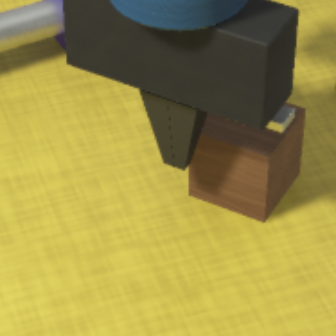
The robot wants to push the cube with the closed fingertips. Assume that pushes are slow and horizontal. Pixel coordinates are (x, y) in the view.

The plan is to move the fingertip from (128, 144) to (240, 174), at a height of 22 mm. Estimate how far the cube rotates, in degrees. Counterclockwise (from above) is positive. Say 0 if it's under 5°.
42
